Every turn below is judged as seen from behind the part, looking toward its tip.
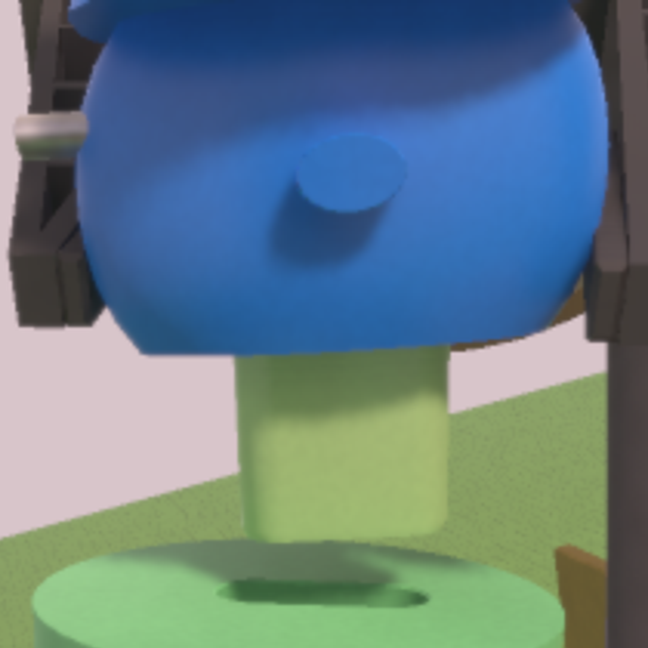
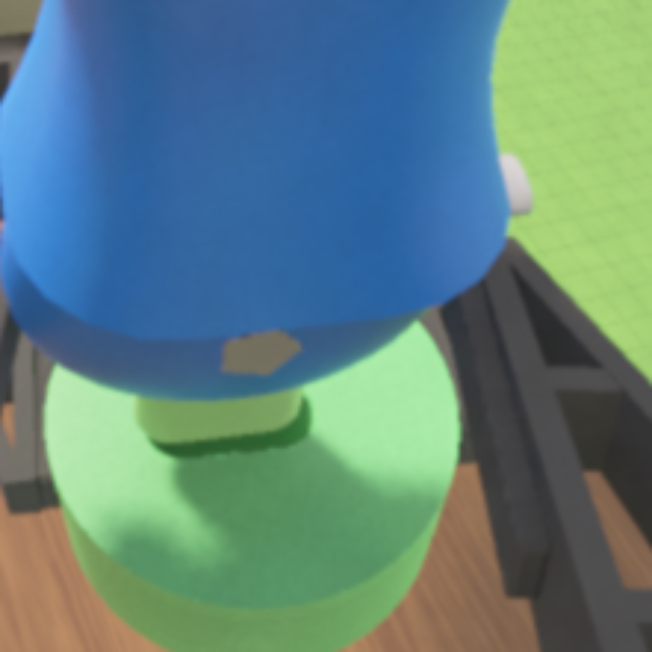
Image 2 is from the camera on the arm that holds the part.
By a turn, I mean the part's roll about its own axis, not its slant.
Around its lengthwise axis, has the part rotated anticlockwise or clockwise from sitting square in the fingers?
Anticlockwise
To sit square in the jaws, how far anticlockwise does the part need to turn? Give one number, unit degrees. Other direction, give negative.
-12
